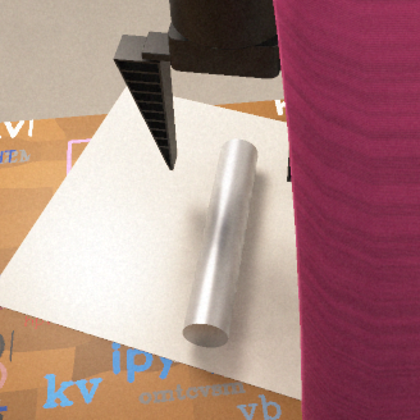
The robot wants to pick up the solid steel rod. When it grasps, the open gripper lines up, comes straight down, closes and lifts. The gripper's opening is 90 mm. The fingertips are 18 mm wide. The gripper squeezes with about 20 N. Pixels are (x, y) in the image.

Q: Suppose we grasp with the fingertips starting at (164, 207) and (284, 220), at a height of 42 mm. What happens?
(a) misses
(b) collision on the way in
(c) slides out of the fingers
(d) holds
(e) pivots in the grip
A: a
